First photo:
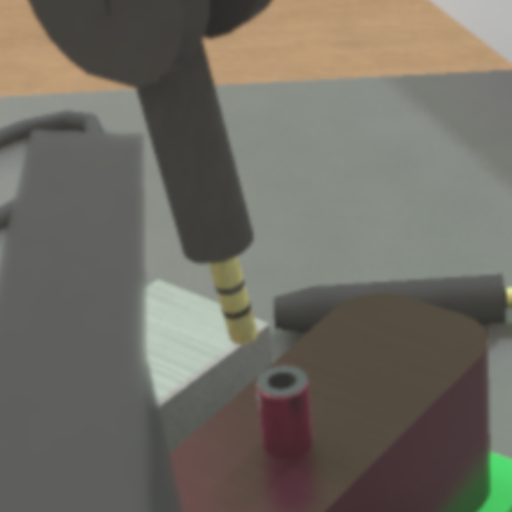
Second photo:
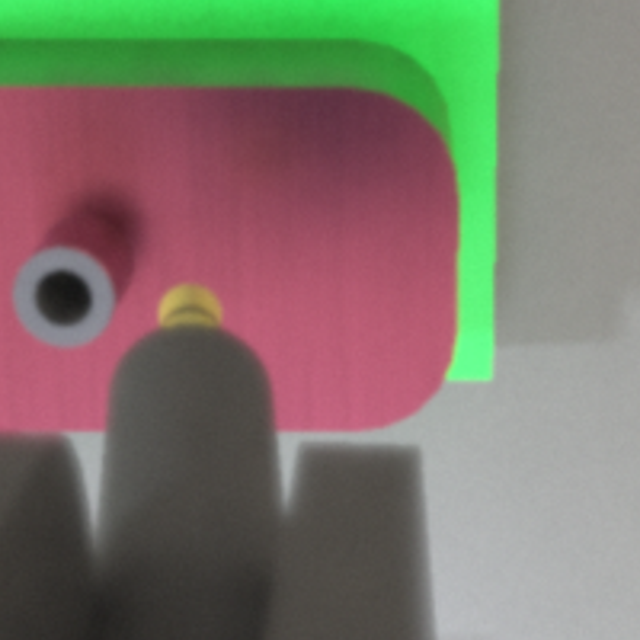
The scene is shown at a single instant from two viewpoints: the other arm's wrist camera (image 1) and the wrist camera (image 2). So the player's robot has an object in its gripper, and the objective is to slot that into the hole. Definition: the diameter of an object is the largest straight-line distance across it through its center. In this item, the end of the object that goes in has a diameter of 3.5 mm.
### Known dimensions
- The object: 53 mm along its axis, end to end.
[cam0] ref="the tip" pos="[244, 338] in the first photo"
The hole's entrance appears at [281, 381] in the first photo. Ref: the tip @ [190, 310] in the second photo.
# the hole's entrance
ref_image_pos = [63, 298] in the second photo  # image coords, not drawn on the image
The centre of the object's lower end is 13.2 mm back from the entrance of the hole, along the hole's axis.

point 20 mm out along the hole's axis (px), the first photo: [269, 248]
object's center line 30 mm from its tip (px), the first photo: [185, 125]
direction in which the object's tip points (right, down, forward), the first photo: [0.24, 0.80, 0.55]
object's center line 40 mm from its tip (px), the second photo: [193, 637]
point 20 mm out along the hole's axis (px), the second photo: [9, 383]
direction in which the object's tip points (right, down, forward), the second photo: [-0.10, -0.47, 0.88]
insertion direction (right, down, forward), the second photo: [0.00, -0.39, 0.92]
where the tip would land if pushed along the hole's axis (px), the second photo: [209, 260]
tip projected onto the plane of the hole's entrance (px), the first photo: [253, 426]
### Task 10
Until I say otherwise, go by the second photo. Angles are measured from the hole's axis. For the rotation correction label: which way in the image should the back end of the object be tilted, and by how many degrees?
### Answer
Left, 5°
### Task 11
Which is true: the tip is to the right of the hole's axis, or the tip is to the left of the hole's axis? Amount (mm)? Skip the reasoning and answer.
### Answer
right, 9.5 mm
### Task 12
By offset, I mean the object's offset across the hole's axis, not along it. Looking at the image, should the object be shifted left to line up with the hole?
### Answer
Yes
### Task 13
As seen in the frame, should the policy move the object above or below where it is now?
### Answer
Below
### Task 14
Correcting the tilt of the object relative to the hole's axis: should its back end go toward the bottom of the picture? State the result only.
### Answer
no
